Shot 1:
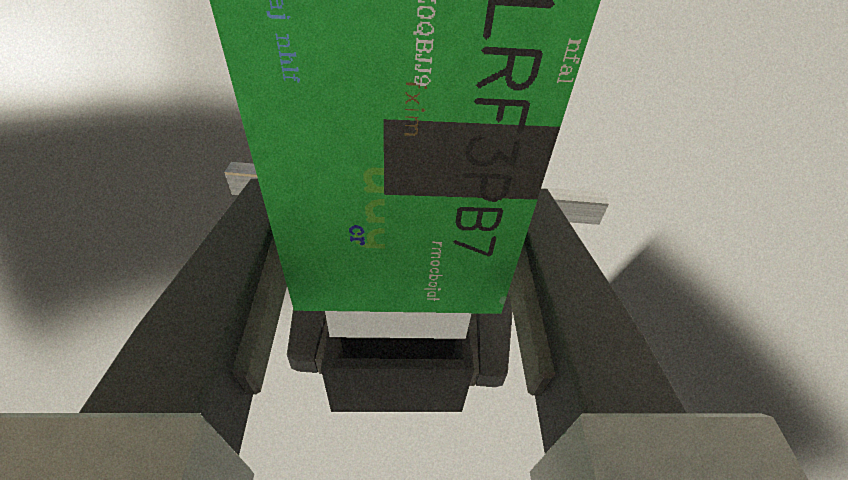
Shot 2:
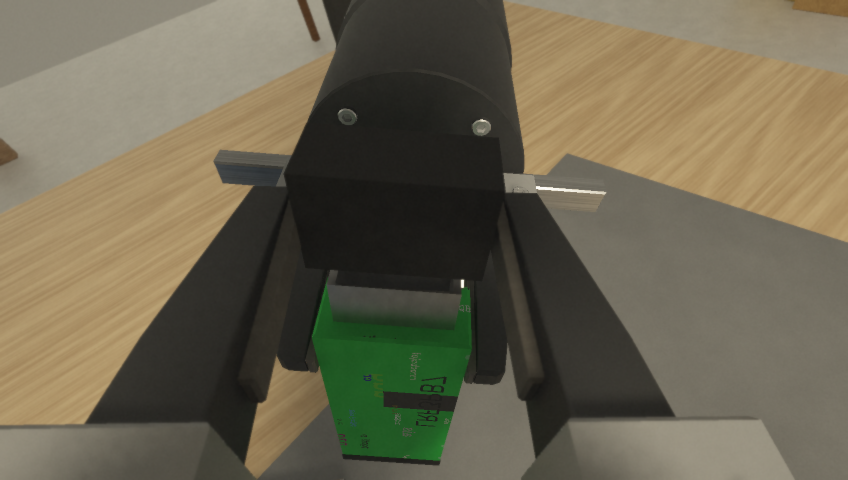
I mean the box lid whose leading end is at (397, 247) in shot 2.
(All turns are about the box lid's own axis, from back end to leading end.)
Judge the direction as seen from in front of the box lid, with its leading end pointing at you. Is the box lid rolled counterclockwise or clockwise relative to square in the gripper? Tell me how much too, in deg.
counterclockwise, 5 degrees
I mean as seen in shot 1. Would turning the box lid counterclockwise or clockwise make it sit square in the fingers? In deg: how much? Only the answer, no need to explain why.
clockwise, 5 degrees
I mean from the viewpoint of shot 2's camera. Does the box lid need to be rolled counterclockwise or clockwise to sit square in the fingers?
counterclockwise
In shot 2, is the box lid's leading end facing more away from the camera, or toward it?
away
